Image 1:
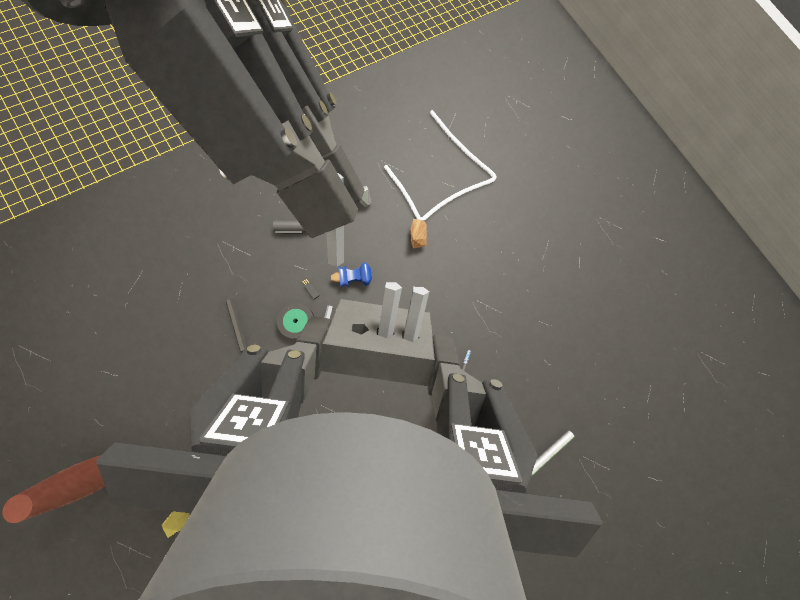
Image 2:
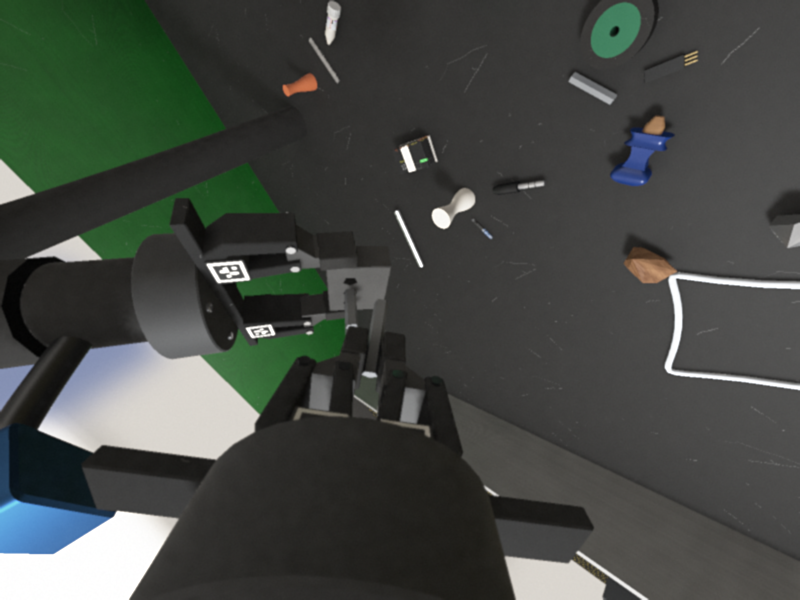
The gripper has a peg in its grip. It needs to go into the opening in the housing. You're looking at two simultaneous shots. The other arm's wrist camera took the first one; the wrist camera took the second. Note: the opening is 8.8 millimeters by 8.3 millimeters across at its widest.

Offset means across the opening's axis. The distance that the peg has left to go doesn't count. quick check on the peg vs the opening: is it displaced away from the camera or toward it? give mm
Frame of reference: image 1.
away from the camera, 17 mm

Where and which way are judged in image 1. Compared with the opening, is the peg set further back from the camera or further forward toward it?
Further back

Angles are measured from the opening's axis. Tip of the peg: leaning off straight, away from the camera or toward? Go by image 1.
Away

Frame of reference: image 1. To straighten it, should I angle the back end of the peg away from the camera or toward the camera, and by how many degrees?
Away from the camera, 13 degrees

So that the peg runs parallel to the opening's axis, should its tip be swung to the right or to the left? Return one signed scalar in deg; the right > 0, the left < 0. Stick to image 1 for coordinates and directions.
-3

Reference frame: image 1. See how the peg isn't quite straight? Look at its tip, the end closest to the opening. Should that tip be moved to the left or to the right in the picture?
Left

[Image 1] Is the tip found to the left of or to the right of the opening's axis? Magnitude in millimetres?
14 mm left

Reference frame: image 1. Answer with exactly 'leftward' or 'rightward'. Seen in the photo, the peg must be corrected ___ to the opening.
rightward
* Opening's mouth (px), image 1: (359,328)
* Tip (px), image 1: (335,261)
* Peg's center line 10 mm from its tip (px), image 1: (335,243)
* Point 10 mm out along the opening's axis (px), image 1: (361,310)
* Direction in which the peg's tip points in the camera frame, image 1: [-0.12, 0.72, 0.69]
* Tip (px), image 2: (381,302)
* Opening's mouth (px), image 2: (350,281)
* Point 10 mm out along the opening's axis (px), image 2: (351,295)
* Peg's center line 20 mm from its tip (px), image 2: (376,335)
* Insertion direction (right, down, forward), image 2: [-0.13, -0.85, 0.52]
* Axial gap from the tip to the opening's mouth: 25 mm
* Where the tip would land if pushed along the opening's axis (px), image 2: (377,265)
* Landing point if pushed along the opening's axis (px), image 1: (333,306)

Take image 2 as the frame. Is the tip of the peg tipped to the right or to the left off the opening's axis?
Right

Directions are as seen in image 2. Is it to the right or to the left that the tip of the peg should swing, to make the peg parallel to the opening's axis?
Left

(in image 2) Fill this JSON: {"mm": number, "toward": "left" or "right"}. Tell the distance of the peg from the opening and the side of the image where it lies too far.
{"mm": 17, "toward": "right"}

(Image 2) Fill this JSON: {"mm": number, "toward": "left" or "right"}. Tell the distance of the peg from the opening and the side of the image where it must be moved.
{"mm": 17, "toward": "left"}
